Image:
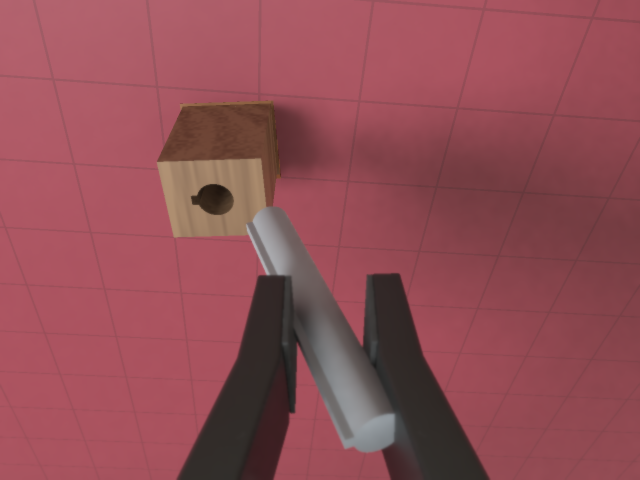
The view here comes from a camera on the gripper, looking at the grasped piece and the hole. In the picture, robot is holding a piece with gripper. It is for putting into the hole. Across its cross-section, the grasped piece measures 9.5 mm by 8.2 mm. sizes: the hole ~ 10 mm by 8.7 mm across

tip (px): (270, 222)
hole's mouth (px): (215, 199)
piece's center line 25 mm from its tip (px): (305, 289)
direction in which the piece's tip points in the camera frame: [-0.33, -0.54, 0.77]
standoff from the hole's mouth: 8.6 mm
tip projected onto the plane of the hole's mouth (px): (272, 201)
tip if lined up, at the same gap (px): (209, 220)
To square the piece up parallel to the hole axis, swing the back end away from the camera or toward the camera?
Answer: away
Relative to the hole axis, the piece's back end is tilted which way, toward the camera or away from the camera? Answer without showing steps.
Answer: toward
